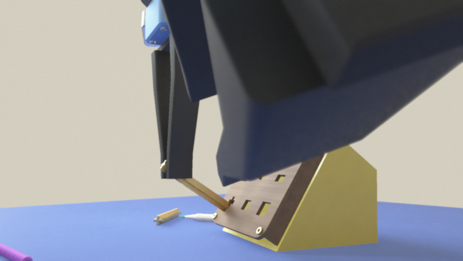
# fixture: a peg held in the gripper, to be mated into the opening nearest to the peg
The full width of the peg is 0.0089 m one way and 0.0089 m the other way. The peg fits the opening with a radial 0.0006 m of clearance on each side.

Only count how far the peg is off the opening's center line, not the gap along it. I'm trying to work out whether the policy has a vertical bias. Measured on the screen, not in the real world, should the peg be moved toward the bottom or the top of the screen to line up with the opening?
Top

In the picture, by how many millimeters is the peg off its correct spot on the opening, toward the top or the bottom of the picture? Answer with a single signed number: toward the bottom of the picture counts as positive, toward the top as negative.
+6.1 mm

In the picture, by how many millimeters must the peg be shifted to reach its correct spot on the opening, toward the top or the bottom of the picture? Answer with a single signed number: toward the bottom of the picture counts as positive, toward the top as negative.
-6.1 mm
